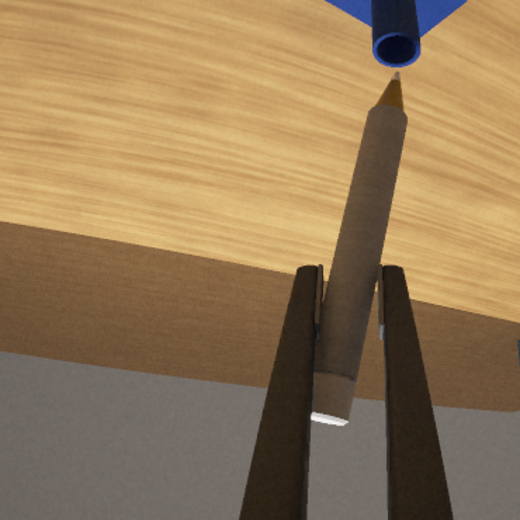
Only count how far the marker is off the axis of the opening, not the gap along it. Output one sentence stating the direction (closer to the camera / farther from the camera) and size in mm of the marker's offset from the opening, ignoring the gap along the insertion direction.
The marker is 3.6 mm farther from the camera.

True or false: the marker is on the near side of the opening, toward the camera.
False

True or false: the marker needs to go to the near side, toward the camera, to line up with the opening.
True

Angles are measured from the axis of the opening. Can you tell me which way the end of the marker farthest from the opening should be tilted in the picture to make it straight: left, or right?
Right

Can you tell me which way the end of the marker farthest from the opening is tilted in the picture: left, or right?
Left
